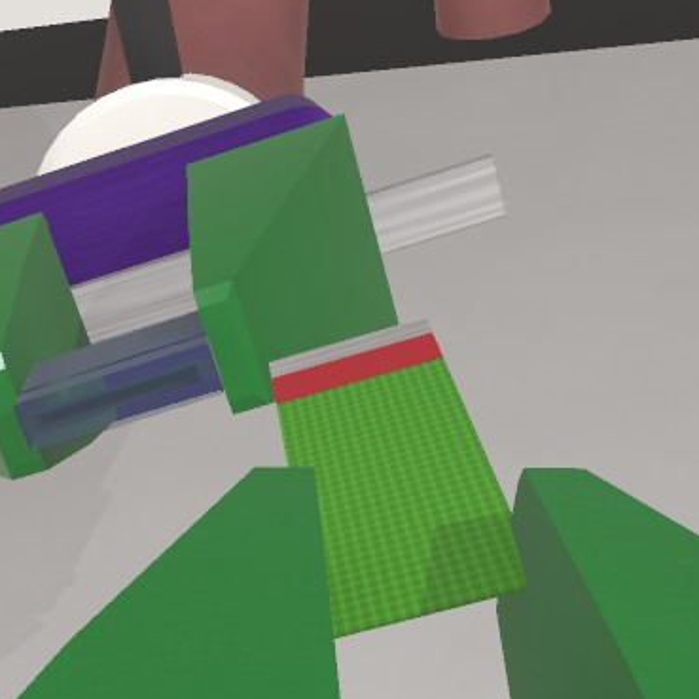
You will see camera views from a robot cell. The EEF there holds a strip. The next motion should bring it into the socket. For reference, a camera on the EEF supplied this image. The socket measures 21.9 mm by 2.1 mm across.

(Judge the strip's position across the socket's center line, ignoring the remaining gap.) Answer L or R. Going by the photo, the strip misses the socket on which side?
R
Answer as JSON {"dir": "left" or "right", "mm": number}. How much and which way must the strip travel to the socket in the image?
{"dir": "left", "mm": 29}
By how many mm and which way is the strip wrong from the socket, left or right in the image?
29 mm right
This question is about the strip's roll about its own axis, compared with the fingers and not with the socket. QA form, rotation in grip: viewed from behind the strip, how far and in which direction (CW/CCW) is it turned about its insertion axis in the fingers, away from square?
16° CCW
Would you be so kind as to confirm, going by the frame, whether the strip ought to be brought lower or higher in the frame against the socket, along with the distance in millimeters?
Lower, 8 mm
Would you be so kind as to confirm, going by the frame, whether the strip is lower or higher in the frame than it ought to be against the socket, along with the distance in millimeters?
Higher, 8 mm
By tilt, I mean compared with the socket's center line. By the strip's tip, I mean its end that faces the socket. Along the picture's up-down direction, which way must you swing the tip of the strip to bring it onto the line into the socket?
Downward
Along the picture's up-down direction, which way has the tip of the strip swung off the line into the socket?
Upward
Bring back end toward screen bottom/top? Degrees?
Toward screen top, 15°
